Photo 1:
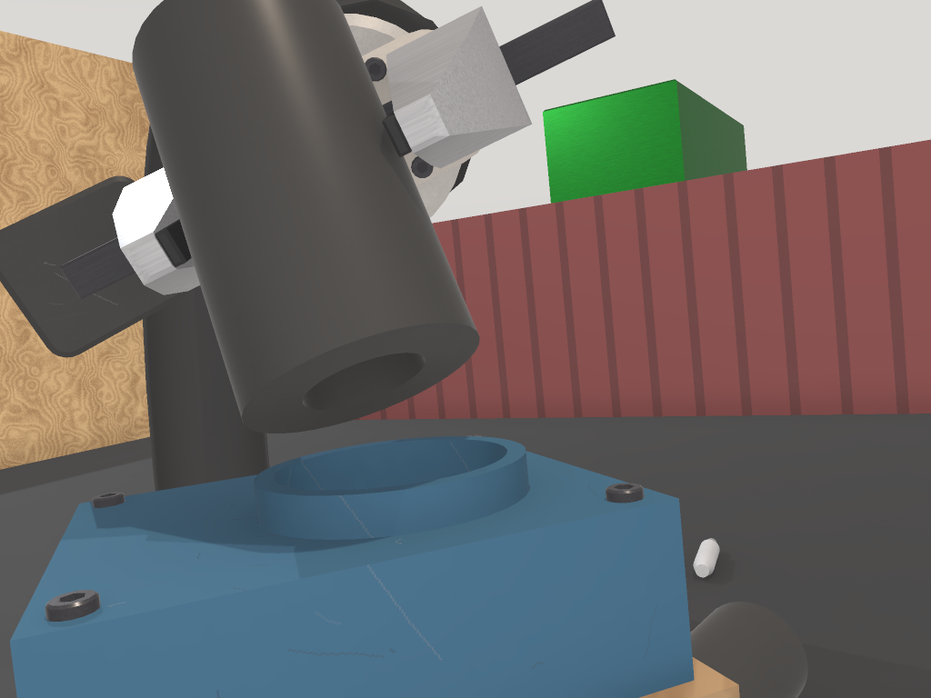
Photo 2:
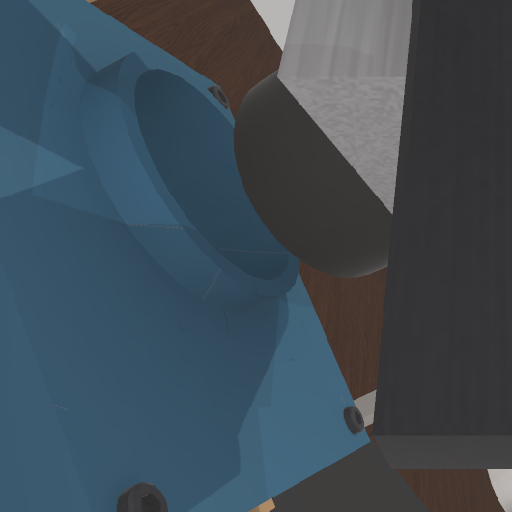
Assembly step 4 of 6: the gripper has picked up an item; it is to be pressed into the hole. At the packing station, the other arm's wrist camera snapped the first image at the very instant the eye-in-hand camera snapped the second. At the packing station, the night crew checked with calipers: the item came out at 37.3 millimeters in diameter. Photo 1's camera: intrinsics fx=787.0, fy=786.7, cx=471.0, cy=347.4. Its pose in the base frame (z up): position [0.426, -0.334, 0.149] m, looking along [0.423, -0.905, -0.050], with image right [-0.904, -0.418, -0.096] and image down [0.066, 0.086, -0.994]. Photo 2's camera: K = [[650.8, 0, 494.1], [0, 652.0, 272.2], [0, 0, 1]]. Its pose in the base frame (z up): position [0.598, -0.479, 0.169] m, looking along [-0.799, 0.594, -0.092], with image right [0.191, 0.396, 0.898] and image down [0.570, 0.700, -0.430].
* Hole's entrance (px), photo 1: [391, 461]
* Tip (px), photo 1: [365, 382]
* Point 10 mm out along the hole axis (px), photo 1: [385, 400]
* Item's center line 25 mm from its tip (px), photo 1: [313, 242]
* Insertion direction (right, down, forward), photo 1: [0.10, 0.99, 0.05]
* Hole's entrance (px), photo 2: [222, 176]
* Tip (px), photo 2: [327, 176]
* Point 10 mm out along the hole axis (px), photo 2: [274, 149]
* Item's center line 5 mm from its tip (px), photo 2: [347, 165]
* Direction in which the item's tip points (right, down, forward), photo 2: [-0.81, 0.29, 0.51]
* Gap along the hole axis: 14.1 mm
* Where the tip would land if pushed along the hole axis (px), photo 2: [258, 211]
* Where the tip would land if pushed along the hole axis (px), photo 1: [374, 474]
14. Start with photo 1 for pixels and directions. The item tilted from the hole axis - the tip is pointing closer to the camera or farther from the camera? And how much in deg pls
22° closer
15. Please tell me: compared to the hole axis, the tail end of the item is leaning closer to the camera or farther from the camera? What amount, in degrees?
22° farther
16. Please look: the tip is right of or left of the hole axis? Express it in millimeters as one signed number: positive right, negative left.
-2.9
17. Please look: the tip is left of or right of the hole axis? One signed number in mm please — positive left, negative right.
+2.9
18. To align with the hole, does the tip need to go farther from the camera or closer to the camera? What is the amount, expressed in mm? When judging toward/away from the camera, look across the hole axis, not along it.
9.3 mm farther
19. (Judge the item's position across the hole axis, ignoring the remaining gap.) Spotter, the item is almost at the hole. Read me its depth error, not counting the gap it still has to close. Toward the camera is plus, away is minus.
+9.3 mm
